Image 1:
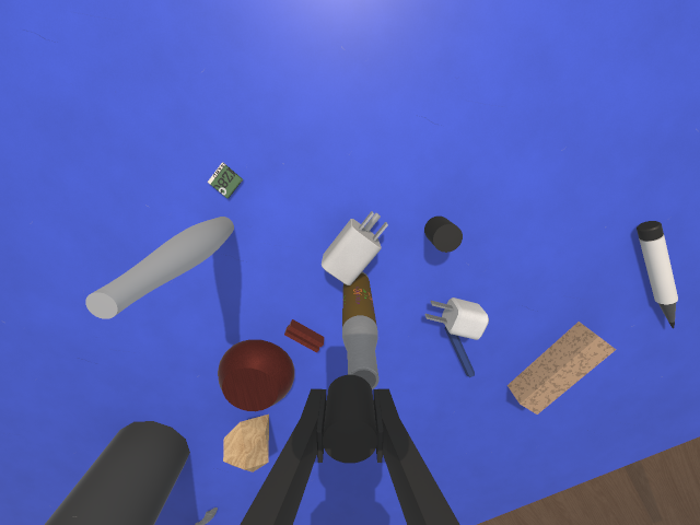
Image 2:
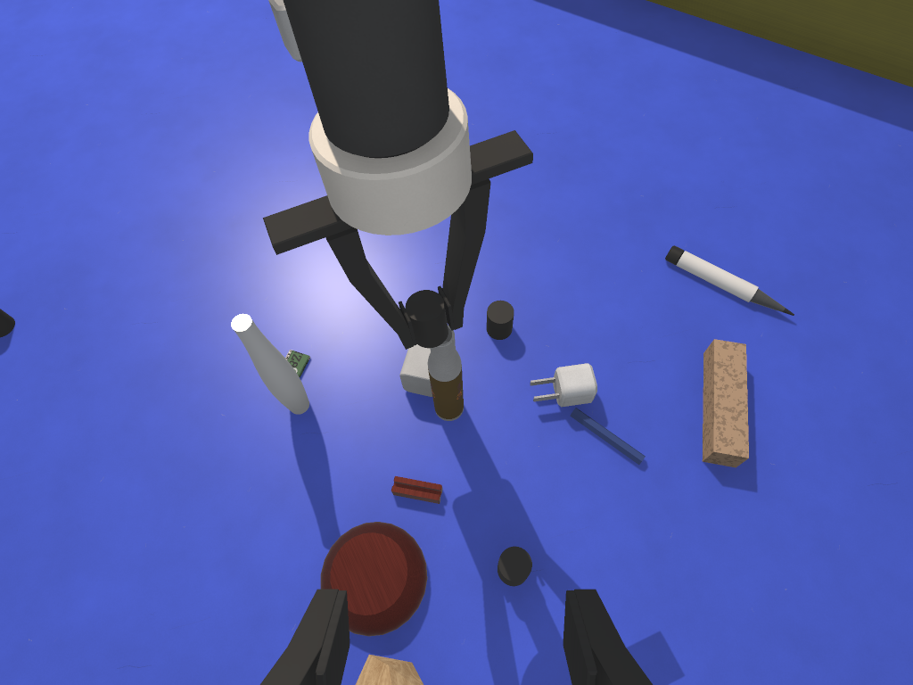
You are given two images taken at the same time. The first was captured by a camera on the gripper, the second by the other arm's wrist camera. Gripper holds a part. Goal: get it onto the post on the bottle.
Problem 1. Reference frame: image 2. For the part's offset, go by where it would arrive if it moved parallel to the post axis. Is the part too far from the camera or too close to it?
Too close to the camera, by 2.2 mm.
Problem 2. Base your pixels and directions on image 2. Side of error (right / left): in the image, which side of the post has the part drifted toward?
Left
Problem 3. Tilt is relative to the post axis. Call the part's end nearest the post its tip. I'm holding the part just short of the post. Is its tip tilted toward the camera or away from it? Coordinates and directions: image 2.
Toward the camera.
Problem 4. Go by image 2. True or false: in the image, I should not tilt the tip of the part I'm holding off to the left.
False
